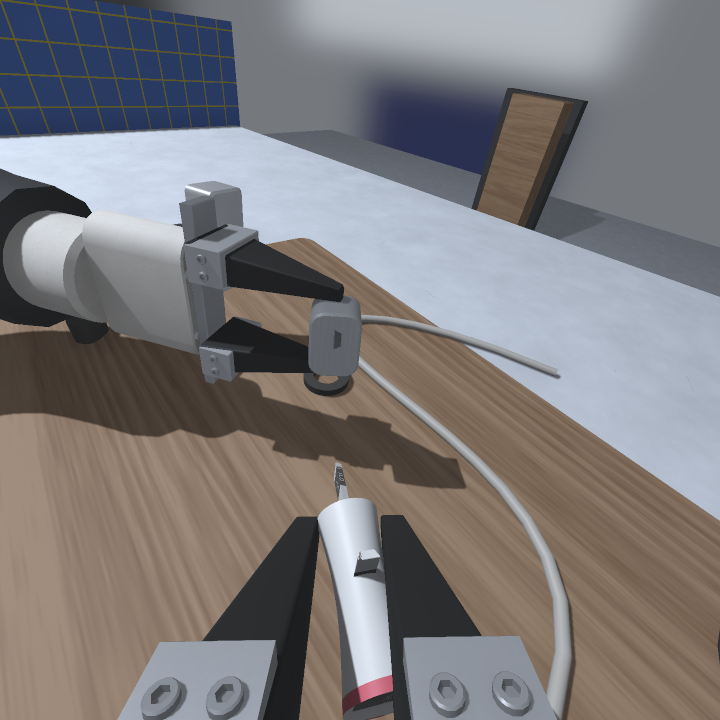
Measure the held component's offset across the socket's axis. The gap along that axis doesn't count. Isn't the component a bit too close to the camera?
No
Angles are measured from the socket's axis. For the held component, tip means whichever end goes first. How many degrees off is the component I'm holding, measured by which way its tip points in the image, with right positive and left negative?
-10°
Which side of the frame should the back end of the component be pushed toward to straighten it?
Left
